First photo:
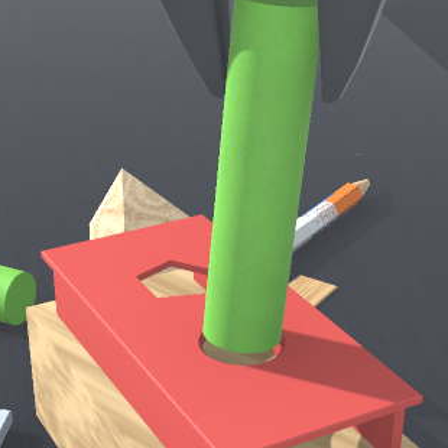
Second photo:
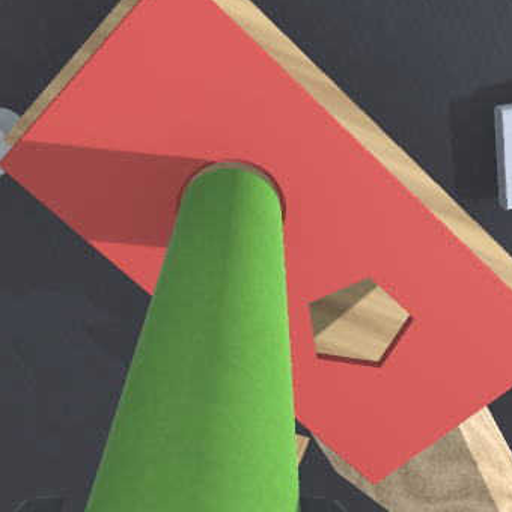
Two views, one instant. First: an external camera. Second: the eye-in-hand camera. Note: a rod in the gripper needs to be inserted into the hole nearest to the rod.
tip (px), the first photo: (241,333)
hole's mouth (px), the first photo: (241,341)
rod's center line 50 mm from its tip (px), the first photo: (263,144)
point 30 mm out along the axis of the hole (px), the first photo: (243,235)
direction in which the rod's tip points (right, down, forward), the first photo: [-0.09, 0.87, 0.48]
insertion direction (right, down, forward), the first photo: [0.00, 0.85, 0.52]
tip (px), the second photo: (230,215)
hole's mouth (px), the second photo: (230,210)
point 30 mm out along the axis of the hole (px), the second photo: (232,287)
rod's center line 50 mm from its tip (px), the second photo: (206,414)
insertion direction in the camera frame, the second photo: [0.08, -0.28, 0.96]
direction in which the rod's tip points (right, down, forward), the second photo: [0.14, -0.35, 0.93]
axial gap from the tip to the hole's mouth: 2.4 mm
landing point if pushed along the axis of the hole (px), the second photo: (230,210)
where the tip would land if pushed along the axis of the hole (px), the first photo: (241,341)
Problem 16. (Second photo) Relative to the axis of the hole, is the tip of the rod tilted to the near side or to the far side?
near side
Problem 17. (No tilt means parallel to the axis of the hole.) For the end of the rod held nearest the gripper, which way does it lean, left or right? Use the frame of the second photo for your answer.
left
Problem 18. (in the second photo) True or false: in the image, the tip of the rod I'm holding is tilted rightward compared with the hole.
True
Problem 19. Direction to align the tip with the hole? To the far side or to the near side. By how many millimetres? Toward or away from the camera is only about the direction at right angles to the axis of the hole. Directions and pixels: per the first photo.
far side, 0.1 mm
